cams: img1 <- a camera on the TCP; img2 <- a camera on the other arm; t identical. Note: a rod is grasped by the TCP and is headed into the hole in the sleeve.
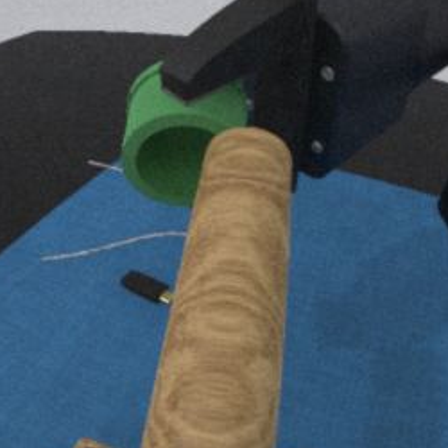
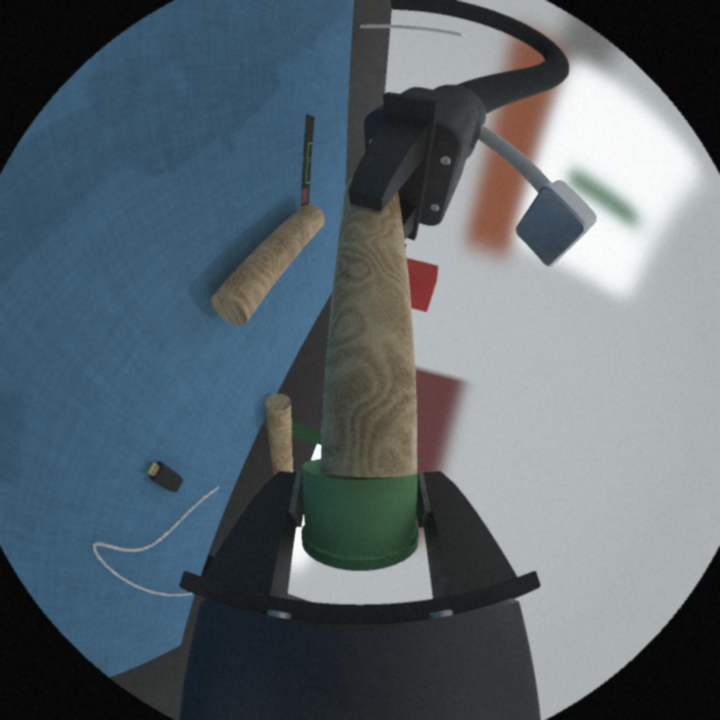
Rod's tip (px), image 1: (248, 161)
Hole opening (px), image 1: (184, 164)
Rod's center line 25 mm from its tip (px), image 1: (240, 221)
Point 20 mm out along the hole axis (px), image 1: (182, 211)
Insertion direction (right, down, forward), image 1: [0.01, -0.81, 0.59]
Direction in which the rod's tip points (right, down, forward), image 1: [0.16, -0.79, 0.59]
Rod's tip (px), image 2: (368, 472)
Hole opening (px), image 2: (359, 465)
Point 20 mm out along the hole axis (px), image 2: (359, 410)
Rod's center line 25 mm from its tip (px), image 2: (370, 387)
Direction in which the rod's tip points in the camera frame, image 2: [-0.03, 0.94, -0.35]
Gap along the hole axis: 2.1 mm
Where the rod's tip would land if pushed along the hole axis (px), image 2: (368, 479)
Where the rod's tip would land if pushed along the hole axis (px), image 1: (247, 157)

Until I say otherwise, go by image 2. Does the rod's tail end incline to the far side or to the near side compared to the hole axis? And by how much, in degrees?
8 degrees to the far side

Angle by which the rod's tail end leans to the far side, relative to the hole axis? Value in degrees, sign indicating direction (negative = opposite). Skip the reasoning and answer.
8

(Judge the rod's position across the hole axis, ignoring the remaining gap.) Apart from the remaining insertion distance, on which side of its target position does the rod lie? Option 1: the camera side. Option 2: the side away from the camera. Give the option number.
1

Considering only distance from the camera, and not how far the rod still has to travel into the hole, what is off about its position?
It is too close to the camera

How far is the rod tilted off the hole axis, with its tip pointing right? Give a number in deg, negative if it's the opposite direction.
-1
